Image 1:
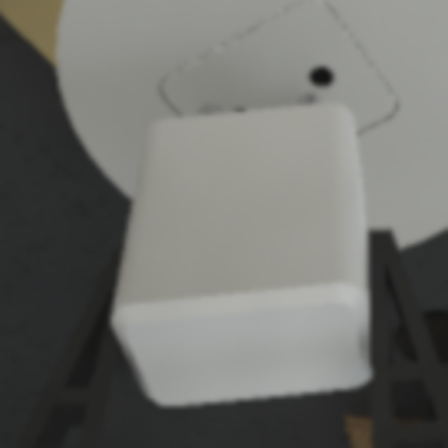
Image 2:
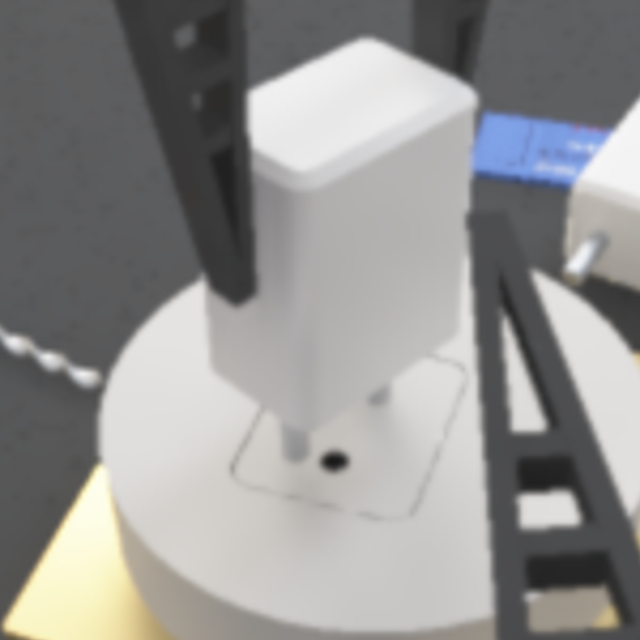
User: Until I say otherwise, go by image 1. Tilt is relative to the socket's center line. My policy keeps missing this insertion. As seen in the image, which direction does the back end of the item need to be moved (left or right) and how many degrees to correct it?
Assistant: Left, 2 degrees

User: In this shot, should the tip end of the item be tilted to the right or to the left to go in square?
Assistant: It should be tilted to the right.

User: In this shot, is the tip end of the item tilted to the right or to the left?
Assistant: It's tilted to the left.

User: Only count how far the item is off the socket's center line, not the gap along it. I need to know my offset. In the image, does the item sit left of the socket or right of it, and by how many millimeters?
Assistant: Left of it, 3.6 mm

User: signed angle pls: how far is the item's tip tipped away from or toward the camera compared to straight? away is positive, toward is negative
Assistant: +2°

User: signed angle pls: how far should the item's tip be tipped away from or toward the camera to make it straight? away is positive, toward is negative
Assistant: -2°

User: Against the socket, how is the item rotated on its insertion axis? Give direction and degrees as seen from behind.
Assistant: Clockwise 26°

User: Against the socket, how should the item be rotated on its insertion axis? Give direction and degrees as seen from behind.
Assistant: Anticlockwise 26°

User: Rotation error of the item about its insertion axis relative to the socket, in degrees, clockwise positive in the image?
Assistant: +26
